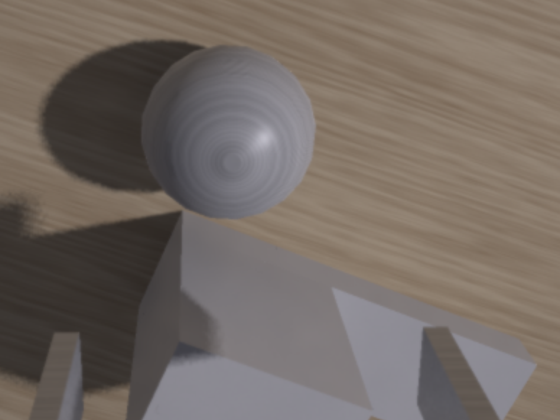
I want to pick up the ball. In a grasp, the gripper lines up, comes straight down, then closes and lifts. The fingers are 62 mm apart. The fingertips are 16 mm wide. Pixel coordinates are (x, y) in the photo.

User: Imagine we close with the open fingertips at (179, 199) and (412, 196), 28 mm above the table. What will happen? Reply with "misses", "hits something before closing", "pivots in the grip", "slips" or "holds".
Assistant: hits something before closing
